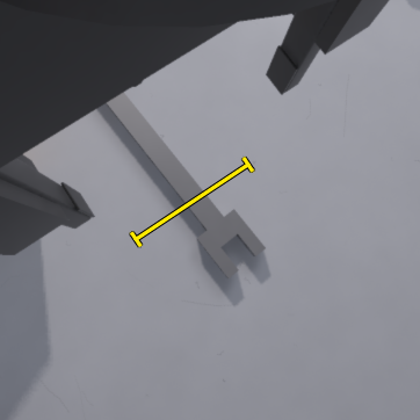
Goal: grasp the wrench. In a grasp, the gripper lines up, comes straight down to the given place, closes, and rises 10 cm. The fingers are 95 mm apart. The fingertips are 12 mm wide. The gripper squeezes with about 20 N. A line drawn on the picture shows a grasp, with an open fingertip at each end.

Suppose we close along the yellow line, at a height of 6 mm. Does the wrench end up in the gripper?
Yes.
